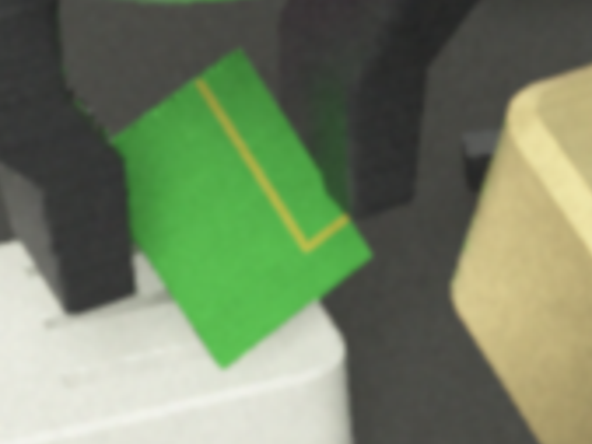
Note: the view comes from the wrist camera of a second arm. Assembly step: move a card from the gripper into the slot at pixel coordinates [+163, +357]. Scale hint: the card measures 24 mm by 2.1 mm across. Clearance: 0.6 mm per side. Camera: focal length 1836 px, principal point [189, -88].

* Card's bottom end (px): [296, 312]
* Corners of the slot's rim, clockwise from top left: [63, 372], [254, 329], [262, 343], [68, 387]
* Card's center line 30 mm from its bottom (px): [170, 118]
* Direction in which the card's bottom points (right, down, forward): [0.53, 0.83, 0.16]
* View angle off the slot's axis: 57°
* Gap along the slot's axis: 5 mm
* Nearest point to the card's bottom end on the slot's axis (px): [159, 326]
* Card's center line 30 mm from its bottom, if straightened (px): [277, 96]
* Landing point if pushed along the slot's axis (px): [298, 343]
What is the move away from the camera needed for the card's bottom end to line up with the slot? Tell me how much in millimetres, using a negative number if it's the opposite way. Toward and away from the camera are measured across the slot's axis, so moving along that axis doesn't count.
0
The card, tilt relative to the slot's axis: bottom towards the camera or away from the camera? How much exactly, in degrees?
Towards, 9°
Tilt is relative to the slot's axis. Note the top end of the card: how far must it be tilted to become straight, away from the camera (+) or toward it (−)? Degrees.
-9°
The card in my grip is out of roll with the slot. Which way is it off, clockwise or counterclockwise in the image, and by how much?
Counterclockwise, by 9°.
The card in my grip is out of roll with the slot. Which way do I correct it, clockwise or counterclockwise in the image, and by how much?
Clockwise, by 9°.
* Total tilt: 27°
